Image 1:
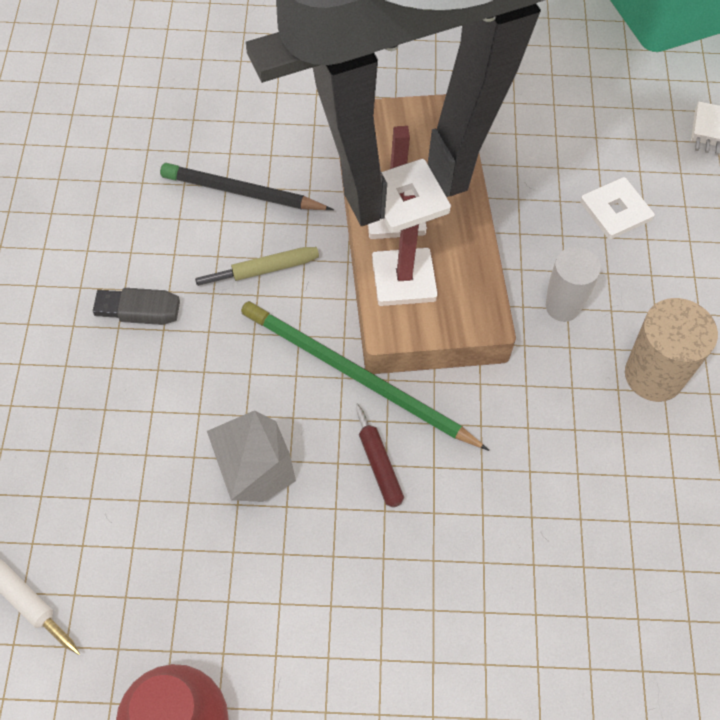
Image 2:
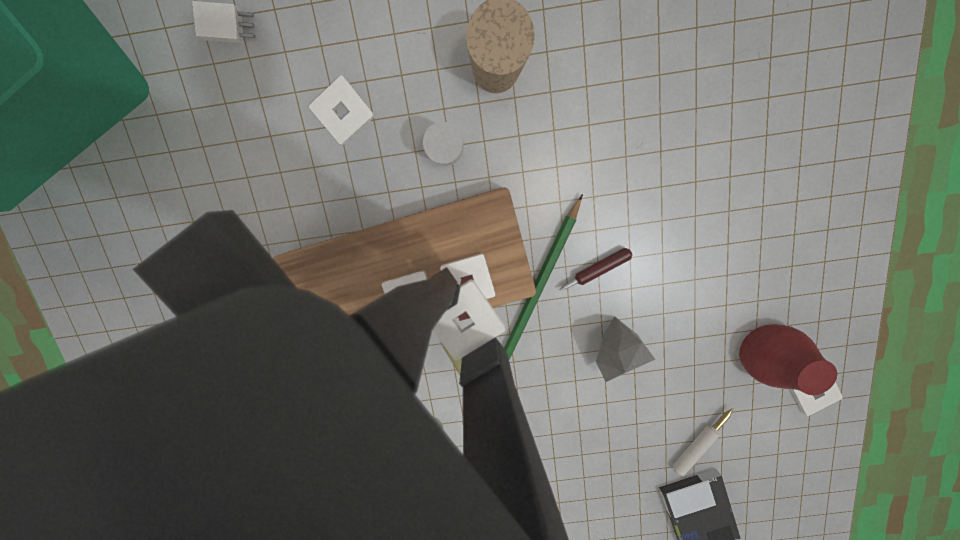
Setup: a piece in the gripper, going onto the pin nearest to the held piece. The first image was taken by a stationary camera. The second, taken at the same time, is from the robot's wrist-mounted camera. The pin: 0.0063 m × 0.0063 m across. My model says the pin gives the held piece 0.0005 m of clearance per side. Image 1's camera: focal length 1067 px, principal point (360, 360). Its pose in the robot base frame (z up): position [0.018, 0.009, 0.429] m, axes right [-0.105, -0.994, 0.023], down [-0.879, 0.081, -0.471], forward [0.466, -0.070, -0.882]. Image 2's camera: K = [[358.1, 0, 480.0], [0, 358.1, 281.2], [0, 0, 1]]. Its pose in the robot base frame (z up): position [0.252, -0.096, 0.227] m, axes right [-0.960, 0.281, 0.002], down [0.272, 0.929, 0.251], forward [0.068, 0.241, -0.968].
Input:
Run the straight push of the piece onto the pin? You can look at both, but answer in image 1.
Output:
No. Roll the piece 17.2 degrees clockwise, as seen from its back end. Move the piece 2.3 mm to the right. Then push it straight on.
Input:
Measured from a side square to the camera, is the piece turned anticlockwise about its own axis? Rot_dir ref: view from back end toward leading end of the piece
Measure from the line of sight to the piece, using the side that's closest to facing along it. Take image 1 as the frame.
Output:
Yes
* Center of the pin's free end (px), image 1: (412, 201)
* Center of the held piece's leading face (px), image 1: (407, 198)
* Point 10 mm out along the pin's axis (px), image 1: (414, 186)
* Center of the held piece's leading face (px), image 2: (464, 318)
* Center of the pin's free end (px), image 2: (464, 312)
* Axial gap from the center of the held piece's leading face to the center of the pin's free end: 1.1 mm
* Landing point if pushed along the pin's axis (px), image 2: (464, 317)
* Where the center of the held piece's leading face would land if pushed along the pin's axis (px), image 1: (406, 200)
